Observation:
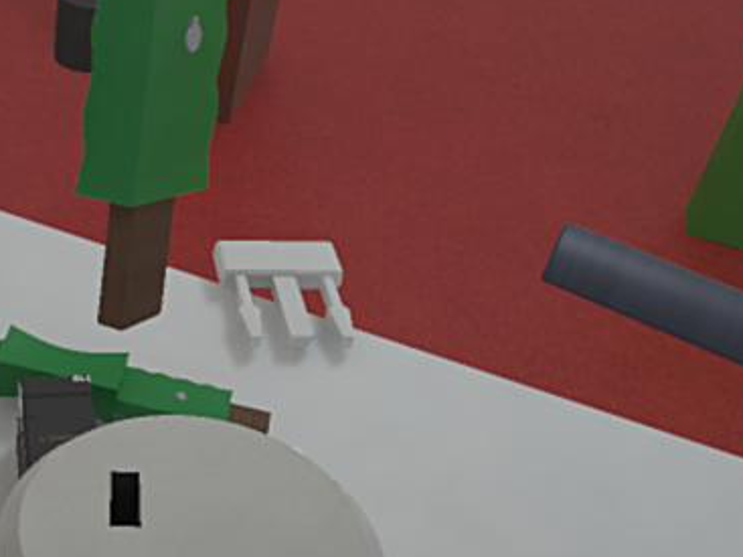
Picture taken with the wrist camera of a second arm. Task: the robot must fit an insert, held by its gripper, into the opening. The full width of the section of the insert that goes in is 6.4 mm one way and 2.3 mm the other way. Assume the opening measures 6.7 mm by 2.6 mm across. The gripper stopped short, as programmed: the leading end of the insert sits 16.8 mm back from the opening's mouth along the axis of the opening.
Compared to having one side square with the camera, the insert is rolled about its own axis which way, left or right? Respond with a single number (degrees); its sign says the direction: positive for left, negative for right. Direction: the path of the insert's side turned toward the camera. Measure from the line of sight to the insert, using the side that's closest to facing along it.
+29
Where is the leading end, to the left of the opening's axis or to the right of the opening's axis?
left
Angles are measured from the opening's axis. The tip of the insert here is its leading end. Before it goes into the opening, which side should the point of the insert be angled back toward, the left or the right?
It should be angled back toward the right.
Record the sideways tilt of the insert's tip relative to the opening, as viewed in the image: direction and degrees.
Left, 2°
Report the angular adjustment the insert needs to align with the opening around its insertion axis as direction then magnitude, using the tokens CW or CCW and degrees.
CCW 33
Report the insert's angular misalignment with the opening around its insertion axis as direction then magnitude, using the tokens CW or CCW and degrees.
CW 33
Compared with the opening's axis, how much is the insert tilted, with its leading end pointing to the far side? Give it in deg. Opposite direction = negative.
-14
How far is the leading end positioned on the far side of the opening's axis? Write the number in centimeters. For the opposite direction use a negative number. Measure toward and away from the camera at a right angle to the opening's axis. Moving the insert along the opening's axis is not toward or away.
+0.11
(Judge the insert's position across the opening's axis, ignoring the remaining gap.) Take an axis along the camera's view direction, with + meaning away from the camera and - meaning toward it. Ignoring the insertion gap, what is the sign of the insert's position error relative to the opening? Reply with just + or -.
+
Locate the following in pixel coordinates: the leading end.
(129, 319)
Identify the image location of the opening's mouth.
(125, 498)
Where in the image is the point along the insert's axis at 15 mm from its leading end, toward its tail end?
(150, 136)
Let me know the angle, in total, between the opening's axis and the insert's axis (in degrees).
14
